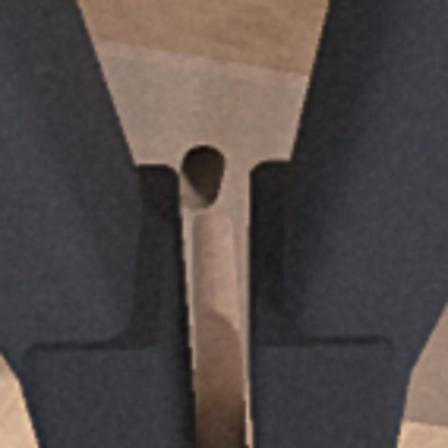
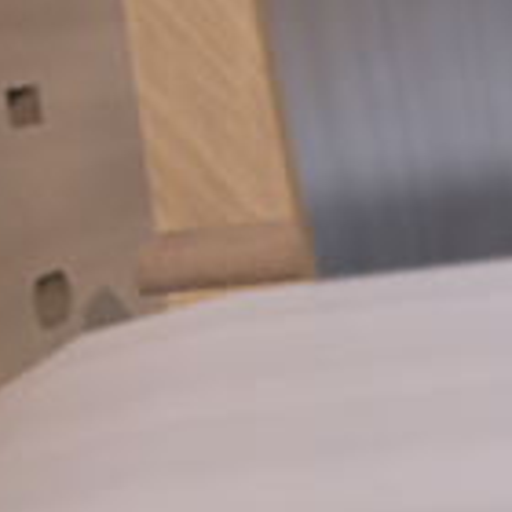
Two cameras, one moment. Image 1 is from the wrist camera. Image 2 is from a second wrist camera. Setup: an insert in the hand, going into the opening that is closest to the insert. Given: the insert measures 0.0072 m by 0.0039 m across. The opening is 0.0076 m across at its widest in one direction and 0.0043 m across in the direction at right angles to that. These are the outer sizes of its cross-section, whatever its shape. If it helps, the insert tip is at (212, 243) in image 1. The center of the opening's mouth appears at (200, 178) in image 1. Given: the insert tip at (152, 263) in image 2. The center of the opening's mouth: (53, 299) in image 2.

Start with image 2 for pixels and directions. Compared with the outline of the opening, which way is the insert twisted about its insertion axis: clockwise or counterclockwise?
It's twisted counterclockwise.
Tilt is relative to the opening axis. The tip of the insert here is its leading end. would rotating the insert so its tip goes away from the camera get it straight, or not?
no
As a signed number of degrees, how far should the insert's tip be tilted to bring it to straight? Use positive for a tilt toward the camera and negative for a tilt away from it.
+8.0°
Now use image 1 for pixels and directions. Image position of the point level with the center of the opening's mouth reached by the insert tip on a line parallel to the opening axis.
(214, 197)
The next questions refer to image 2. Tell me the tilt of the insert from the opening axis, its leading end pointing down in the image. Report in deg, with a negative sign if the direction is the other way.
-0.7
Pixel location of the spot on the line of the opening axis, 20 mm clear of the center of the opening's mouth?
(291, 272)
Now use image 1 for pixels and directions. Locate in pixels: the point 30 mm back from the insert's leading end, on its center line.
(220, 417)
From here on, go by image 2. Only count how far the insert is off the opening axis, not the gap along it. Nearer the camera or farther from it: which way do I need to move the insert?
Nearer the camera.
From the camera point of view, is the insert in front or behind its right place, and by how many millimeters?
Behind, 1.7 mm
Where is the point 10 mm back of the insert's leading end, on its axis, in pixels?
(264, 251)
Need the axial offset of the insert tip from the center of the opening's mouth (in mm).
7.9 mm
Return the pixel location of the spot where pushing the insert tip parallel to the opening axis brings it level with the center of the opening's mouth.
(58, 274)
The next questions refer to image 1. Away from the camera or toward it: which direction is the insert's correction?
Toward the camera.
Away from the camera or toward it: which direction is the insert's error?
Away from the camera.
